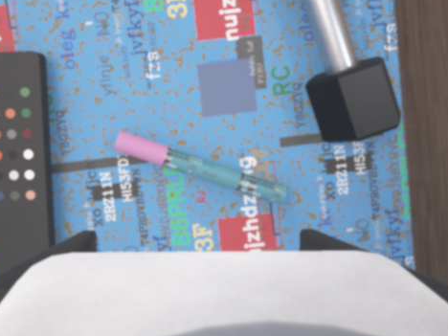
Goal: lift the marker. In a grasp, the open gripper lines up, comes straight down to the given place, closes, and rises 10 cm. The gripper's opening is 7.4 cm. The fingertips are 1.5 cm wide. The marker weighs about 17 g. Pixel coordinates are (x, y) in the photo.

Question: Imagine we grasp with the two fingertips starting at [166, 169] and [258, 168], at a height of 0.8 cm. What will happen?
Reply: A finger hits the marker on the way in.
